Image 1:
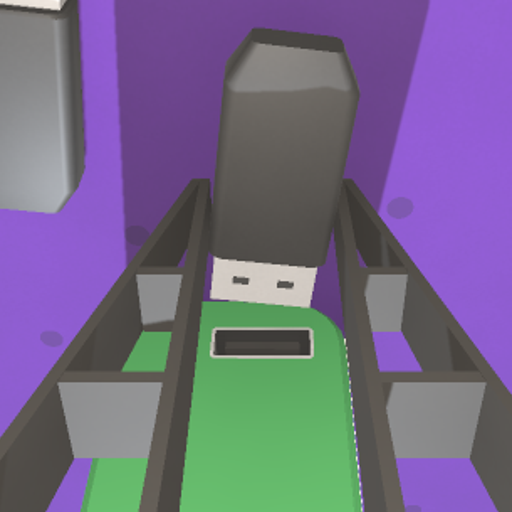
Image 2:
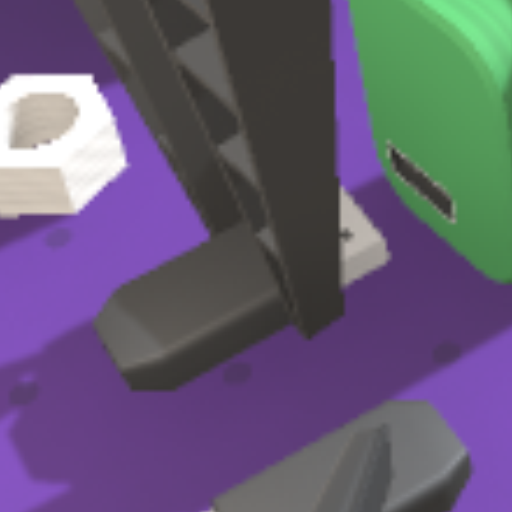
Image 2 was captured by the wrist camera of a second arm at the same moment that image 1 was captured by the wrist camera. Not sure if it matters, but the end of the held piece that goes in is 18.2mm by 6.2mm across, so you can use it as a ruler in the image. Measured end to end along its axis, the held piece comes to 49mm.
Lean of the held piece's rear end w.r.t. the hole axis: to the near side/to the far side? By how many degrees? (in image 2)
7° to the far side
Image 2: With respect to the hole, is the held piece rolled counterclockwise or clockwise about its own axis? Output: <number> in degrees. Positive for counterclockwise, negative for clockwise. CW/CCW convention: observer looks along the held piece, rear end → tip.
0
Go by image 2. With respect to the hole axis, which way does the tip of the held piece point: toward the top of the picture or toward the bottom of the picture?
down
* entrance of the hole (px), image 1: (262, 342)
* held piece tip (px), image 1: (260, 293)
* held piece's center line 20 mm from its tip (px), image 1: (273, 202)
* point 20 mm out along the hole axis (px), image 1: (261, 264)
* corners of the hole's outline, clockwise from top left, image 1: (215, 329), (309, 330), (310, 355), (213, 355)
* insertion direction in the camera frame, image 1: [0.00, 0.80, 0.60]
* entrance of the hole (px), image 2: (421, 182)
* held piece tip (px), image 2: (363, 219)
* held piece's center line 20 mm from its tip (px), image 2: (264, 273)
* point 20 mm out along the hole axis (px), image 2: (331, 238)
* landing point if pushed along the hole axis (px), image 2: (421, 183)
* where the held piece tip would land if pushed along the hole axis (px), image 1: (260, 343)
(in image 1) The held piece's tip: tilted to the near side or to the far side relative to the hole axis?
near side
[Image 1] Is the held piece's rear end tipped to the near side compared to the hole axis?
no
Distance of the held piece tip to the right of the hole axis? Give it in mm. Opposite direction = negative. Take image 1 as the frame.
-0.3
